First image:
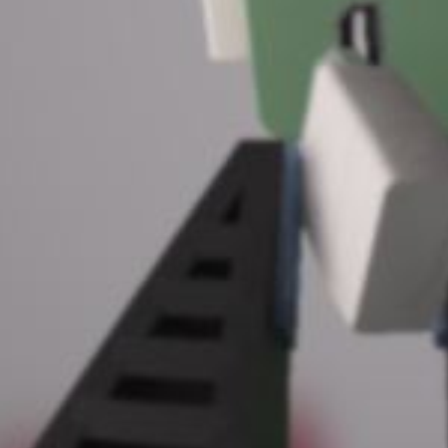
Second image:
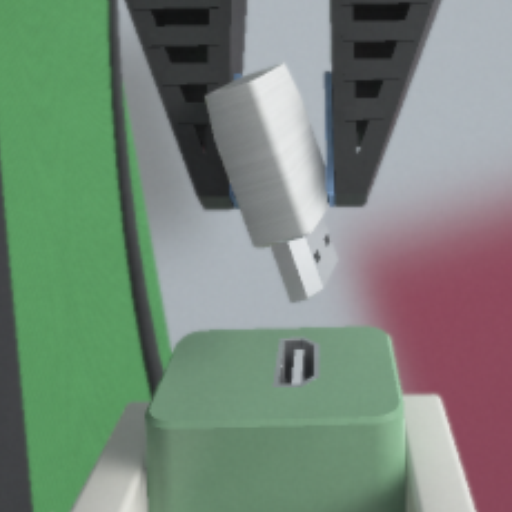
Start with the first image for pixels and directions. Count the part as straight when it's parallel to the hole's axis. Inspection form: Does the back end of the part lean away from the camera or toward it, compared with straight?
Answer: The back end leans 5° toward the camera.
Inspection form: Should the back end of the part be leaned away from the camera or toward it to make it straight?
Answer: The back end should be leaned 5° away from the camera.
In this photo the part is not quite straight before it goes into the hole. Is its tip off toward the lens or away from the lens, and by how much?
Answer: Away from the lens, 5°
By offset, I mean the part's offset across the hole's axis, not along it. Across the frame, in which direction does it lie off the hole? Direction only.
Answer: left
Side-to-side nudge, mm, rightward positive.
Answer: 3.2 mm
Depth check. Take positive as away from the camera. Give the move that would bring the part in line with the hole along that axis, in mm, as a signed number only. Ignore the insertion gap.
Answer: -0.8
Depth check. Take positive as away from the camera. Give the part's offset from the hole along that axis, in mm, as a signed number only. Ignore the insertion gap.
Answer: +0.8
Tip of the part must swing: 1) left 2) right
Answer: 2
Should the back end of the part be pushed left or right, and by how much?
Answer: Left, 17°
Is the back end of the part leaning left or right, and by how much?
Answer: Right, 17°
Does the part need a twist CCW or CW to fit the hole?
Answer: It needs a 14° twist CCW.
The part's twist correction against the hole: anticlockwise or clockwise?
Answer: The twist correction is anticlockwise.
